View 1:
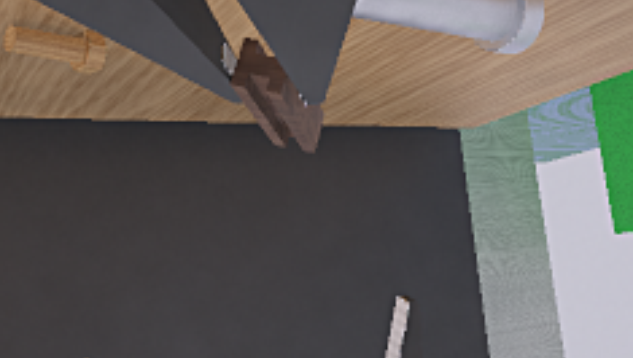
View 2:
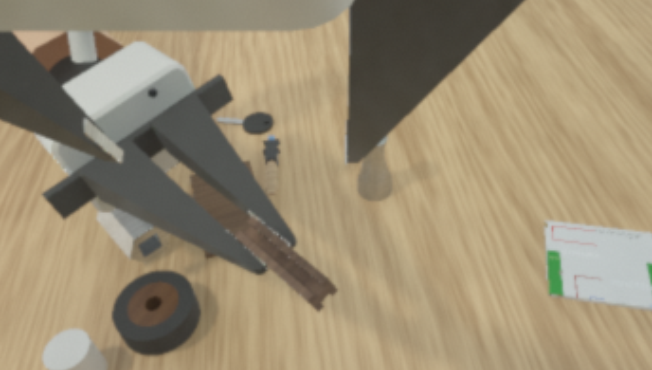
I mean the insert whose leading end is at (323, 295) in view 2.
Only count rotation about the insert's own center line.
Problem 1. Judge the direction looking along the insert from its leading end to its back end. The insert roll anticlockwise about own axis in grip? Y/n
Yes

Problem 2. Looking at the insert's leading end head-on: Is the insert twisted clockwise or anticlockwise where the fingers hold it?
Anticlockwise

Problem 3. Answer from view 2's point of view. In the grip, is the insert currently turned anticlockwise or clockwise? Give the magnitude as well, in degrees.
Anticlockwise, 11°
